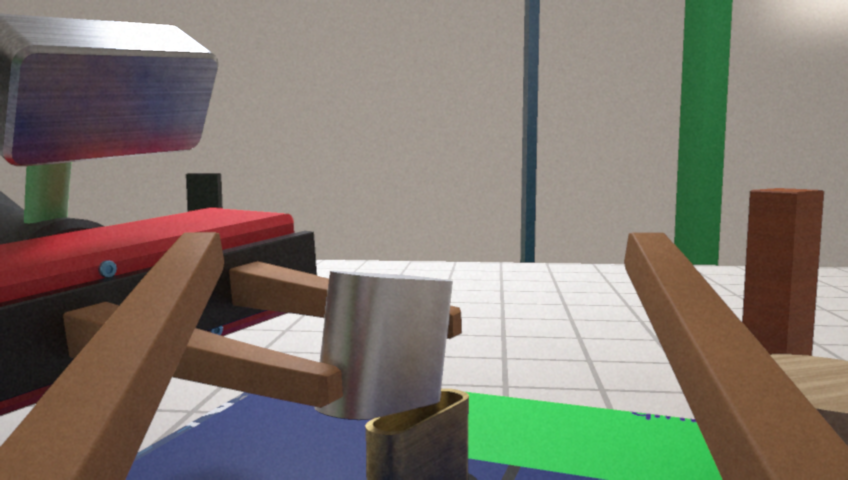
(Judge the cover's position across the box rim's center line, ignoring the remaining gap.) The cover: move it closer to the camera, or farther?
Farther

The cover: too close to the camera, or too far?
Too close

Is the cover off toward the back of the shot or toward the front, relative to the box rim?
Toward the front

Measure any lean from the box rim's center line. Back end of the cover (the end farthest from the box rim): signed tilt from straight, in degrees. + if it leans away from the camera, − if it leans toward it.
8°

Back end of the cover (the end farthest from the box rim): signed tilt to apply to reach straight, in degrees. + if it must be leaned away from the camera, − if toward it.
-8°

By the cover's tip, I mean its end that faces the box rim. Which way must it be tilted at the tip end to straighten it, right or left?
right

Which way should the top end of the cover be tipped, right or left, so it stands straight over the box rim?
It should be tipped left.

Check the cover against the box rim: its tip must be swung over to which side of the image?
Right

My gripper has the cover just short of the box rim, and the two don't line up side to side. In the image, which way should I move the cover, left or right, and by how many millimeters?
Right, 9.5 mm
